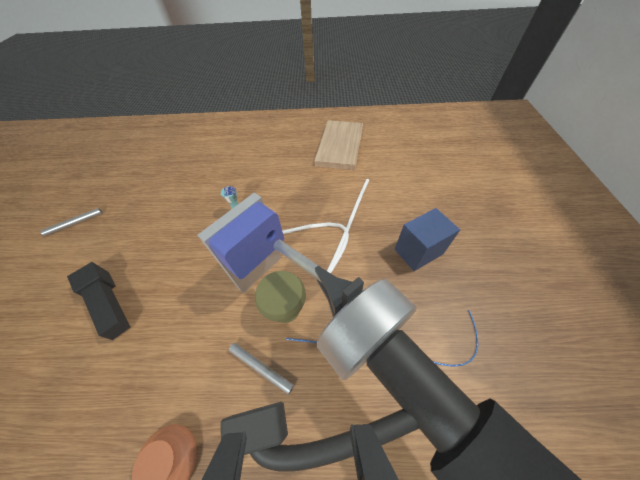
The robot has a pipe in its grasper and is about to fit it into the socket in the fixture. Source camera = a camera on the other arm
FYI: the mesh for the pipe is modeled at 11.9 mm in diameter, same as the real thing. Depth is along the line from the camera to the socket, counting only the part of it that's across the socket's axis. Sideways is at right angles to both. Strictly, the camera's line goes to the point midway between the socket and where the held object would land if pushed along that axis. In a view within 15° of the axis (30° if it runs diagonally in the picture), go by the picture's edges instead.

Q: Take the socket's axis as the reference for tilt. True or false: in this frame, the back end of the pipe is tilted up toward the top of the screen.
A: True
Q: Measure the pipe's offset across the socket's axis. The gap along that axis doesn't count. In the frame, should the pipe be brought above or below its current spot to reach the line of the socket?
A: Above
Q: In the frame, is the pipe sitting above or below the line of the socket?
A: Below
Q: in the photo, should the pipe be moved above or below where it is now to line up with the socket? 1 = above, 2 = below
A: 1
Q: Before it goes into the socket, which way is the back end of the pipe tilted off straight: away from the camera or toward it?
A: The back end is tilted 10° toward the camera.
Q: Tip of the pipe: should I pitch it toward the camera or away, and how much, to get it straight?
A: Toward, 10°
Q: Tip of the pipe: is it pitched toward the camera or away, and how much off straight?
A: Away, 10°
